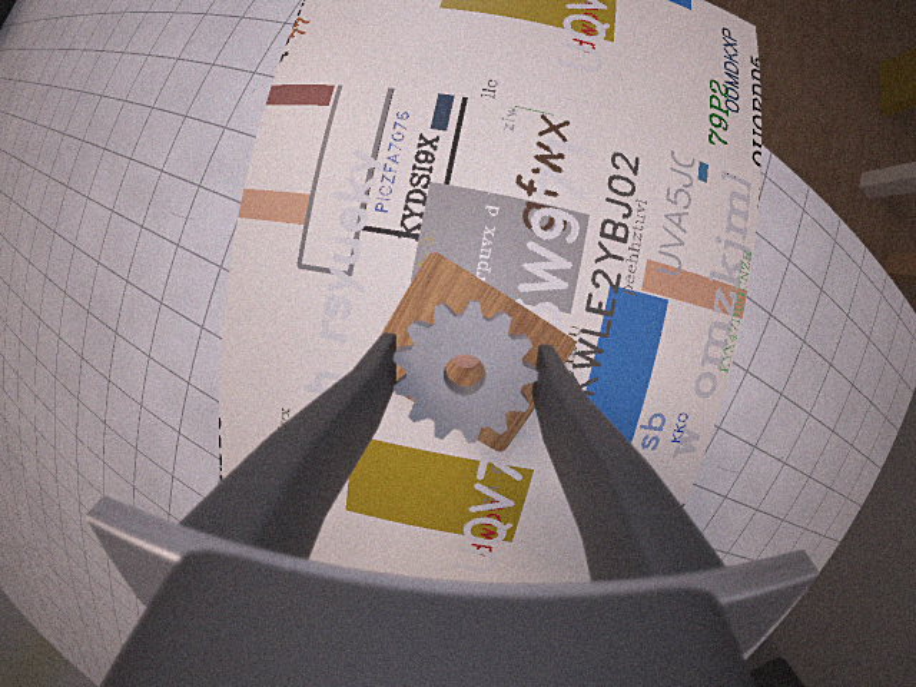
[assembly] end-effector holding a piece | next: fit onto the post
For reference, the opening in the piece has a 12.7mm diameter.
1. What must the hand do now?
It's lined up and straight, so slide it straight on.
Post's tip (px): [466, 352]
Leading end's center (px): [465, 367]
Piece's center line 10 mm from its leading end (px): [464, 374]
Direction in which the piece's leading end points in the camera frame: [0.04, -0.15, 0.99]

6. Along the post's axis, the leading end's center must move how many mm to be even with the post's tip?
Hard to tell when looking along the axis: about 22 to 39 mm. A side view would settle it.
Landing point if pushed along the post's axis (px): [466, 352]
